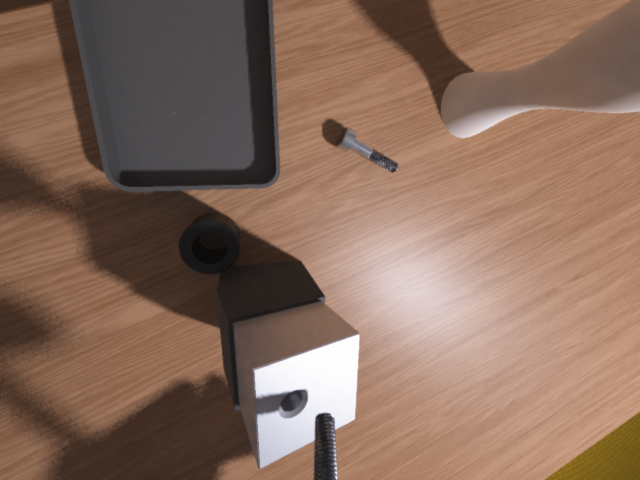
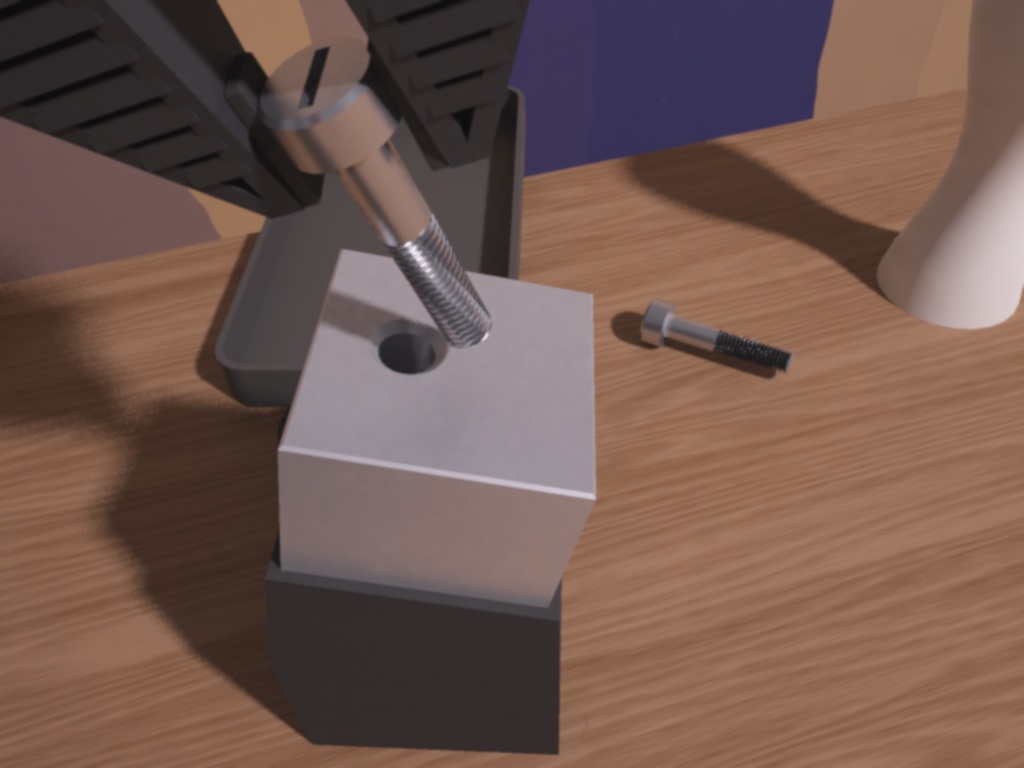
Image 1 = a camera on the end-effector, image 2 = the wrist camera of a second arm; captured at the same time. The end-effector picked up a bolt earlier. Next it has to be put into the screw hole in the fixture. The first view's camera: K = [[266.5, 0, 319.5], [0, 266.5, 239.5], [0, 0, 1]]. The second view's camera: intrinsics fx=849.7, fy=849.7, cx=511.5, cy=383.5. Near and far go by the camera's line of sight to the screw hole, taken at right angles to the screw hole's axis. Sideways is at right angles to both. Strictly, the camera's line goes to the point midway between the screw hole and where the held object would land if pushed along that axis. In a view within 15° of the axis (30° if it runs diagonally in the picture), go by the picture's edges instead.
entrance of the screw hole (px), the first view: (293, 404)
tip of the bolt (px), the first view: (324, 418)
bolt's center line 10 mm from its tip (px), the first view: (325, 446)
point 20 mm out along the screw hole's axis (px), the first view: (317, 448)
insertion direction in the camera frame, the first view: [-0.48, -0.22, 0.85]
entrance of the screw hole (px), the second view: (407, 346)
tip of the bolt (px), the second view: (469, 329)
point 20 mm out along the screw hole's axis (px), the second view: (420, 251)
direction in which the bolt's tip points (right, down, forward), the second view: [0.32, 0.53, 0.78]
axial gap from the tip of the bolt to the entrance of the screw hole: 9 mm
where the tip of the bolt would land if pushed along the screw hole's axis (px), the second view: (461, 369)
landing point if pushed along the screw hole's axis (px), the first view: (314, 401)
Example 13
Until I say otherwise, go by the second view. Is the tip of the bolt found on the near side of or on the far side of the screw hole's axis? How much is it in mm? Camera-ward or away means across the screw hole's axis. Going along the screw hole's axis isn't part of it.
3 mm to the near side
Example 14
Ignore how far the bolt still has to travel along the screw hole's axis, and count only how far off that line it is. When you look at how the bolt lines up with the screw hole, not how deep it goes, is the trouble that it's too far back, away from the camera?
No
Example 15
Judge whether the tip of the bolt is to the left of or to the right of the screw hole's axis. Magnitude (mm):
9 mm right
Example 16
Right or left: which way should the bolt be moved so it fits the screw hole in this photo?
left
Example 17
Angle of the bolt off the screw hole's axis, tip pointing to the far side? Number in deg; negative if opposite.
11.1
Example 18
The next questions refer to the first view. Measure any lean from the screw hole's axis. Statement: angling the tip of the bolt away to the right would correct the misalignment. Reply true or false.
false
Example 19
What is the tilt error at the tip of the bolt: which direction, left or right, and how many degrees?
Right, 30.3°
